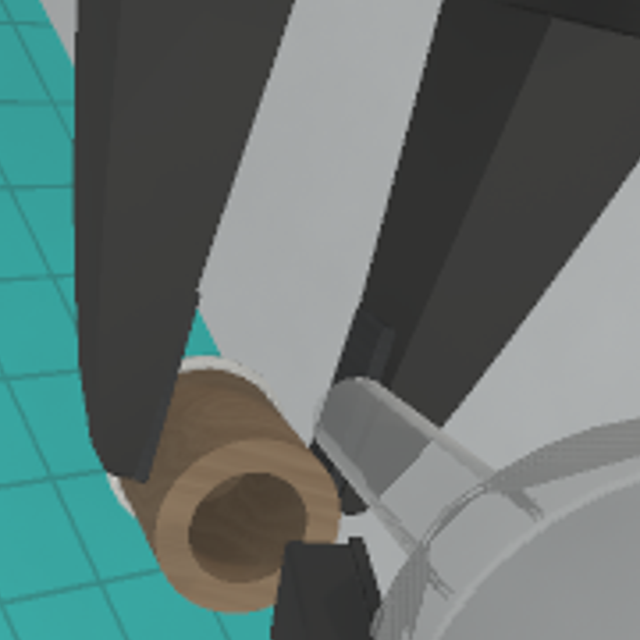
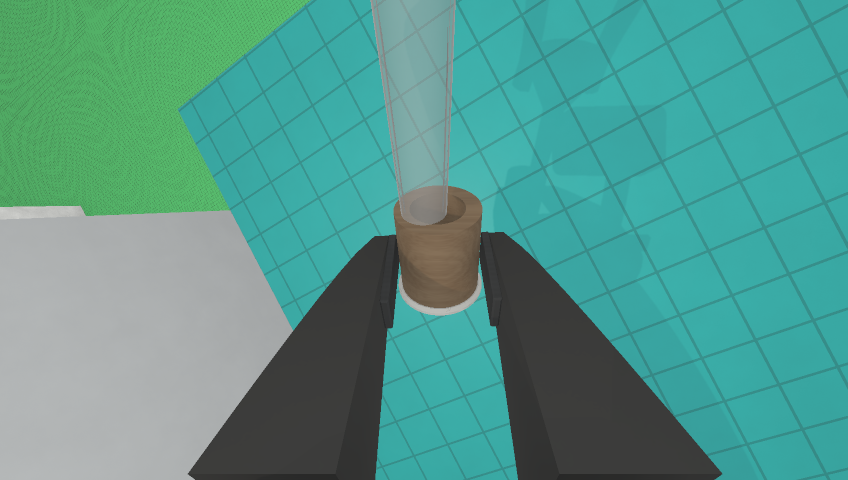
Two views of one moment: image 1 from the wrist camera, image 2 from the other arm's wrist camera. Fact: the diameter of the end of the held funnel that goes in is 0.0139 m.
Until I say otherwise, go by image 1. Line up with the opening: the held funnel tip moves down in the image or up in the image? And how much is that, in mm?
down, 22.6 mm
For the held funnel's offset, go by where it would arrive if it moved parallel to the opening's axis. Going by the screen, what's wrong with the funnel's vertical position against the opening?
It's high
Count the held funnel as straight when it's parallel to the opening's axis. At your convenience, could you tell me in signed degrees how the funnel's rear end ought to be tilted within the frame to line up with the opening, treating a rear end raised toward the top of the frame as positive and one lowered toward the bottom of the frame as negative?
-2°
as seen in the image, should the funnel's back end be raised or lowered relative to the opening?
it should be lowered.
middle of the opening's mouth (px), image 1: (248, 529)
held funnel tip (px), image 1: (352, 418)
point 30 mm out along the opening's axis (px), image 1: (306, 620)
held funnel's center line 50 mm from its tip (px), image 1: (504, 565)
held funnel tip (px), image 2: (423, 211)
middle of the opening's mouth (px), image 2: (437, 207)
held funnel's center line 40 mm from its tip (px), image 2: (414, 16)
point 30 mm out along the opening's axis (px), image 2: (434, 113)
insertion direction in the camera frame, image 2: [0.05, 0.77, 0.63]
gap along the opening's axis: 14.9 mm
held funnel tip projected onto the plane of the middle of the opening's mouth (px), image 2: (426, 257)
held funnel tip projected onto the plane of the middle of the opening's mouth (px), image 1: (319, 382)
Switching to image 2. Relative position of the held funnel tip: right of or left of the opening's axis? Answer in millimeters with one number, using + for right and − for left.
-3.8
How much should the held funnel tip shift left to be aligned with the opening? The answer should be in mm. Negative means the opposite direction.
-3.8
